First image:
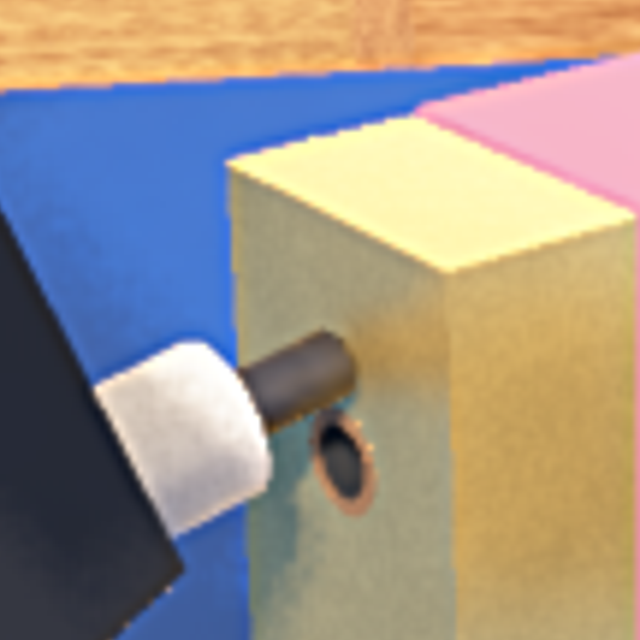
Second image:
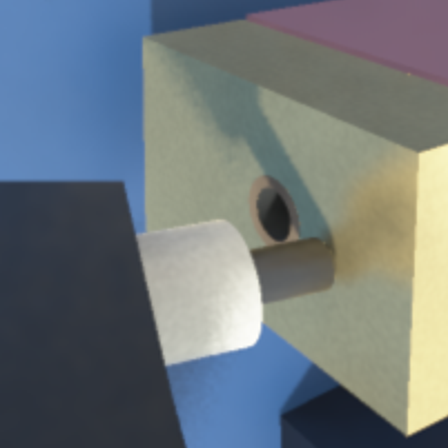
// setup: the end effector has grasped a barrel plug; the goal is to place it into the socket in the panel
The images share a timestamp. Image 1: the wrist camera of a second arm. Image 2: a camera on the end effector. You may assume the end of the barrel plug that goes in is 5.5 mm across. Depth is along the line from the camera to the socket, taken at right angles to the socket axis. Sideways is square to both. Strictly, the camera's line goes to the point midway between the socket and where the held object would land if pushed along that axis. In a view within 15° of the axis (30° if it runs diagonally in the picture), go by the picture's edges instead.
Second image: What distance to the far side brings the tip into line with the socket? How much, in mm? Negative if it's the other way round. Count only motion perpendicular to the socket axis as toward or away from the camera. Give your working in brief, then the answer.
The second image: tip at [326, 262], socket at [273, 214]
The first image: tip at [342, 357], socket at [342, 461]
Let g be the gap along the axis, d the offset away from the second image's camera, and s the offset downward in the second image
s ≈ 6.4 mm
In the second image it looks -3.7 mm out along the axis: 0.82 g + 0.57 d - 0.02 s = -3.7
In the first image it looks -7.5 mm across the axis (down is positive): 1.0 d - 0.1 s = -7.5
Solving: g = 0.4 mm, d = -6.9 mm
So: 6.9
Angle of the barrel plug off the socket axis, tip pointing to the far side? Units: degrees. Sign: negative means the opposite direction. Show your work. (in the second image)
If it were straight, the barrel plug would be seen about 53° from end-on
It's seen about 61° from end-on
Its back end leans 61 - 53 = 8° to the far side, so its tip points to the near side
So: -8
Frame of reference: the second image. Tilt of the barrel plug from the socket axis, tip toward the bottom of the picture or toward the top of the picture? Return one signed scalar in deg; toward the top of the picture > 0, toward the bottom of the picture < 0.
-6
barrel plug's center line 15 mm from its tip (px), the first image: [175, 441]
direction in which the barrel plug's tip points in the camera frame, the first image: [0.74, -0.41, 0.54]
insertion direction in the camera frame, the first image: [0.74, -0.24, 0.62]
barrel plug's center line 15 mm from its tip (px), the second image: [196, 289]
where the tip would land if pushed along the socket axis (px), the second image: [330, 260]
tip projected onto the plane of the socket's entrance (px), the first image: [348, 356]
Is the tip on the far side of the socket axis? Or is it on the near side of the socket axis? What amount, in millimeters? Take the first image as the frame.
near side, 5.6 mm
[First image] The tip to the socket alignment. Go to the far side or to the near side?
far side
